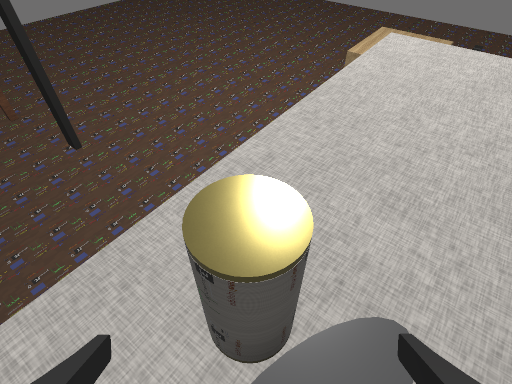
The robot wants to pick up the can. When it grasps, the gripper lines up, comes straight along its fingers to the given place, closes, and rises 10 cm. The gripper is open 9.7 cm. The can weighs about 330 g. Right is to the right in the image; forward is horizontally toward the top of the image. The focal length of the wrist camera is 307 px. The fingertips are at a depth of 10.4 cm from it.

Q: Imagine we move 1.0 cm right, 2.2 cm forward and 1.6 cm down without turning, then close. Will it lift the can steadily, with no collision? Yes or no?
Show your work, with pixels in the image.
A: Open fingertips: (163, 304) and (391, 304)
Their height above the table: 11.6 cm
Way in: clear.
Between the pads: nothing. They close 0.9 cm short of it.
Answer: No
